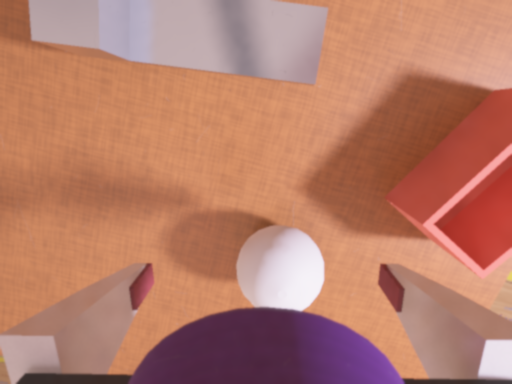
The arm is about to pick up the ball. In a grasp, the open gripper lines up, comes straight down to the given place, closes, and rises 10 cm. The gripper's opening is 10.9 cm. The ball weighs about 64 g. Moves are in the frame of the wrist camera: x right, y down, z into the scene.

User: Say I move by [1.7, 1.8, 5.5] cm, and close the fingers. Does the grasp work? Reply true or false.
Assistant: true
